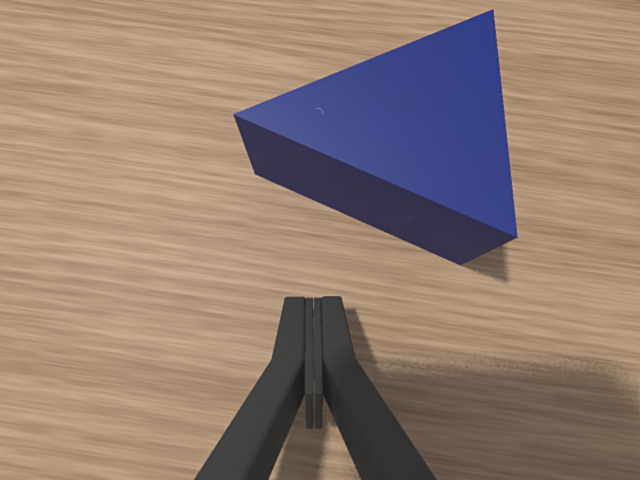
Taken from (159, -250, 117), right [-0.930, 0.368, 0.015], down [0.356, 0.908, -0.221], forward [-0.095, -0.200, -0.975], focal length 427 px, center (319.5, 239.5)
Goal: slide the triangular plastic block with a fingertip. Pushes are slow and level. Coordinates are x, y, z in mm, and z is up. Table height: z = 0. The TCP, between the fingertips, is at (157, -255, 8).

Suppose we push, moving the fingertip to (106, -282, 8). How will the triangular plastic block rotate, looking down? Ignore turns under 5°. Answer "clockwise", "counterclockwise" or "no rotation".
counterclockwise

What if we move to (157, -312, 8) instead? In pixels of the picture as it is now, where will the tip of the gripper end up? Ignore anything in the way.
(238, 123)

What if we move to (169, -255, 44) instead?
(250, 331)
